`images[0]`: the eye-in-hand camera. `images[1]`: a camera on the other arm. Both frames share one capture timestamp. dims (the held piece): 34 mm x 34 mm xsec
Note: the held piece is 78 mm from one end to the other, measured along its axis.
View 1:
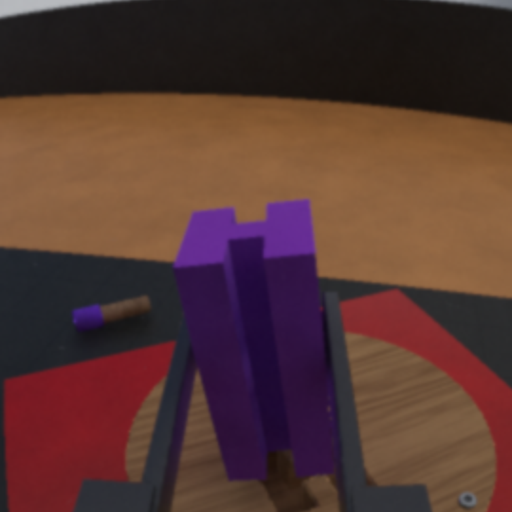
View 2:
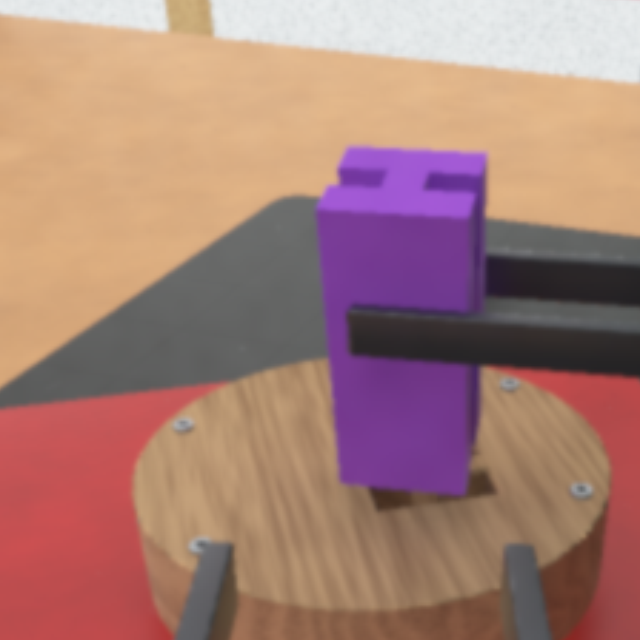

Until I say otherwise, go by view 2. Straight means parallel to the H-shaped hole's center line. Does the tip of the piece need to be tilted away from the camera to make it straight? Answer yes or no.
no
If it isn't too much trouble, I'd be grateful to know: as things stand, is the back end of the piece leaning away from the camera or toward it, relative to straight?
Toward
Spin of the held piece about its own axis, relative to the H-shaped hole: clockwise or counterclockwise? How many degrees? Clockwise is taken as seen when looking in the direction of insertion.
clockwise, 23°
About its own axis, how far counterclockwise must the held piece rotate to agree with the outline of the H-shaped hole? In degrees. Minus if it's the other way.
23
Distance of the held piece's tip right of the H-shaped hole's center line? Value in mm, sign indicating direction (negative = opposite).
-4
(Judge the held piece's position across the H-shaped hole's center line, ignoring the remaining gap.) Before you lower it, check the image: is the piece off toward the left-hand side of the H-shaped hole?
Yes
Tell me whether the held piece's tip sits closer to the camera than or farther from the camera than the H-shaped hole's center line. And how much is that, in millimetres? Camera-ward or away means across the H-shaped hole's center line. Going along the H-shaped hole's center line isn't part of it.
closer, 9 mm
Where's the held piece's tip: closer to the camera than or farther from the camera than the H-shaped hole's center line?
closer
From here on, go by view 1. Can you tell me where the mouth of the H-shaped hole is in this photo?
(307, 466)
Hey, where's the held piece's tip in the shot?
(281, 440)
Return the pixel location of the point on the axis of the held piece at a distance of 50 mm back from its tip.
(261, 319)
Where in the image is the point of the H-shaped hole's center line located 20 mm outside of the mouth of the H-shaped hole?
(309, 426)
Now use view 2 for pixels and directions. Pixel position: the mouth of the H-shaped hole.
(425, 469)
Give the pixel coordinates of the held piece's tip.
(412, 451)
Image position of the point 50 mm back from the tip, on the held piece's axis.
(408, 290)
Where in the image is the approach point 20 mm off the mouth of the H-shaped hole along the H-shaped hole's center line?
(424, 408)
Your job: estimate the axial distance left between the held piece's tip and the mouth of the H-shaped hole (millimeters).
11 mm
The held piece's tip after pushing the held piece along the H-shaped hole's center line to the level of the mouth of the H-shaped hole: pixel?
(412, 485)
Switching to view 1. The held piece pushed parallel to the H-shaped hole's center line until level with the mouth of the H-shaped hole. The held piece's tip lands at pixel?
(281, 462)
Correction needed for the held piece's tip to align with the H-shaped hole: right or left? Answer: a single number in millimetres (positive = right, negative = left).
9
